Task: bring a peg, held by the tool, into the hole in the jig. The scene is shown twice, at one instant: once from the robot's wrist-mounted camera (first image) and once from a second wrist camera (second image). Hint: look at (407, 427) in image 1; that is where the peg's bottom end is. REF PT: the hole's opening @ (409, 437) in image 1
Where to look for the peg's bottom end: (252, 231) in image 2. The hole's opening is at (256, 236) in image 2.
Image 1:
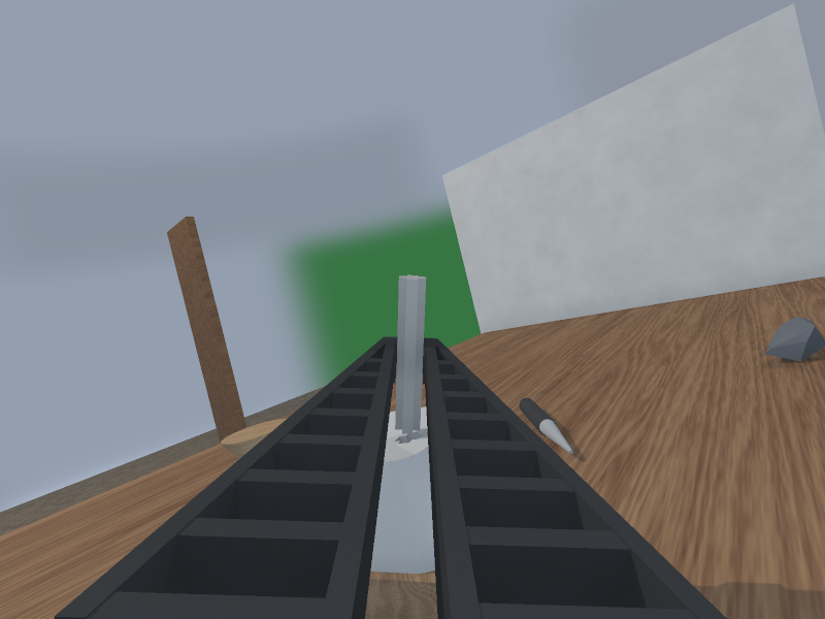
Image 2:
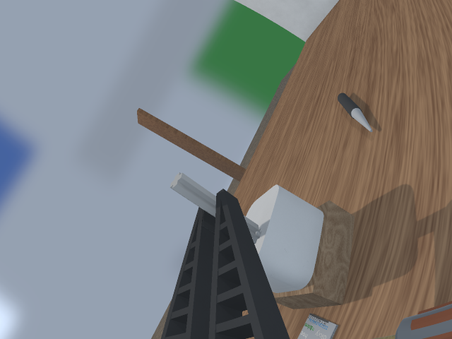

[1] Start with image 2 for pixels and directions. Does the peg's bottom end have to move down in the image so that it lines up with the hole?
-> Yes
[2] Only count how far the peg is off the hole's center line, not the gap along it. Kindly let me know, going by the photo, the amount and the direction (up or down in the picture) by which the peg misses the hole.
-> Up, 2.1 mm
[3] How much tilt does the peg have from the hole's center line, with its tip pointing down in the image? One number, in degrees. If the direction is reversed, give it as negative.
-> +4
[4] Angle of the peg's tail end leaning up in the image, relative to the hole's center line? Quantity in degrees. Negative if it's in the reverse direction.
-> +4
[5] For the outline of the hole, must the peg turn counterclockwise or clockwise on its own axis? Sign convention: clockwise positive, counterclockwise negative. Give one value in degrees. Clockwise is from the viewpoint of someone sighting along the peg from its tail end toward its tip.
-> +23
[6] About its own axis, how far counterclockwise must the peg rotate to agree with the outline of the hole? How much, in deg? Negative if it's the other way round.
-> -23
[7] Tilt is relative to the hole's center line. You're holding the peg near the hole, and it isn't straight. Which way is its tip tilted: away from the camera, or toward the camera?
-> away
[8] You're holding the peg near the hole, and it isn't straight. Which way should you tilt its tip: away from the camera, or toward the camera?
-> toward
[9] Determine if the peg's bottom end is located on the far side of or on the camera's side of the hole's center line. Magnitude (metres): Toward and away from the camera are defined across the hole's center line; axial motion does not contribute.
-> 0.0023 m to the far side
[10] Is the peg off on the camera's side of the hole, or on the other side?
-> the other side
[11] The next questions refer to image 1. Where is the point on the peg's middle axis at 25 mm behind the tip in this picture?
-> (409, 369)
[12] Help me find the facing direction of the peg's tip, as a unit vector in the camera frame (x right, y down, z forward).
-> [-0.03, 0.97, 0.23]
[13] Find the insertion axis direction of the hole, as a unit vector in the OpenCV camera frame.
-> [0.24, 0.97, 0.01]
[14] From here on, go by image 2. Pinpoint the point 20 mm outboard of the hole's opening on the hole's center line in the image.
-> (229, 222)
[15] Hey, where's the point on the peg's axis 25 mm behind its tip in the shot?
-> (224, 213)
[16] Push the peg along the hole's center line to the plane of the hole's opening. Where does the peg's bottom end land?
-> (257, 233)
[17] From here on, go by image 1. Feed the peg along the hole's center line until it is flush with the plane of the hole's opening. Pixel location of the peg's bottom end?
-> (409, 435)
